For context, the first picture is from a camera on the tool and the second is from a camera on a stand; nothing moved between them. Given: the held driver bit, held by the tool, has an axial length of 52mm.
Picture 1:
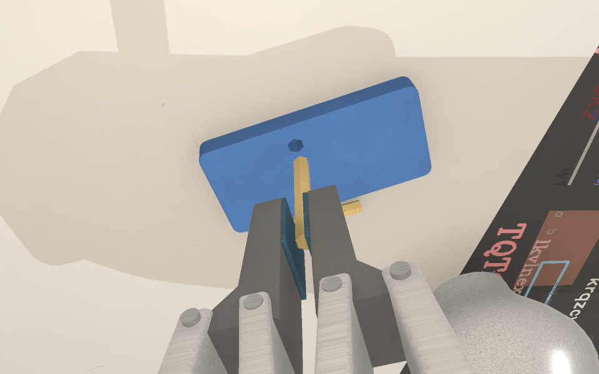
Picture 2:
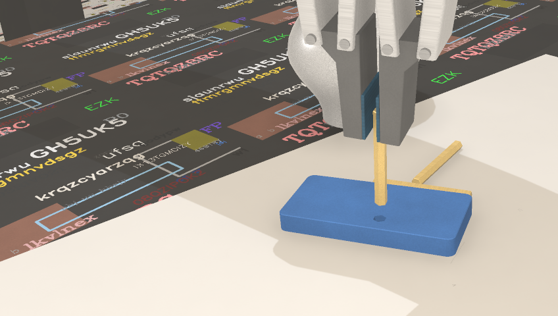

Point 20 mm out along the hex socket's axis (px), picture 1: [302, 175]
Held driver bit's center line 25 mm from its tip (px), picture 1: [302, 195]
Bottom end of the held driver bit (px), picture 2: [381, 202]
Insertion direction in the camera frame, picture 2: [0.09, 0.89, 0.44]
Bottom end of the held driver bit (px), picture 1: [301, 162]
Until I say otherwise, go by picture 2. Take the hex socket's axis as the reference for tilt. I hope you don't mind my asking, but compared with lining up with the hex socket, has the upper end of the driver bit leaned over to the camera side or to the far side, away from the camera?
Camera side
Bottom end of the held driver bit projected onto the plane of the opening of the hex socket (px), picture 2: [381, 214]
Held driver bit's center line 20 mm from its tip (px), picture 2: [380, 169]
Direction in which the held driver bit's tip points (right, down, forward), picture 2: [0.09, 0.81, 0.57]
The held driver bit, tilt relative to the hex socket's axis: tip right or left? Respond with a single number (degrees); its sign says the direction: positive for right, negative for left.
-1.0
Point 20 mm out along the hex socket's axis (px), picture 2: [378, 181]
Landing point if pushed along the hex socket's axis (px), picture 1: [299, 152]
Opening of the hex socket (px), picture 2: [379, 218]
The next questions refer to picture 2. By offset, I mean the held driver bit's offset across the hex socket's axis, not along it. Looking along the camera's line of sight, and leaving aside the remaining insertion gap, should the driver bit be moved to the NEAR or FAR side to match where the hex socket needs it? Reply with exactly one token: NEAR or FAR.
NEAR
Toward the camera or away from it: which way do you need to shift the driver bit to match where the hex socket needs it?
Toward
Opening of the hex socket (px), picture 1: [295, 145]
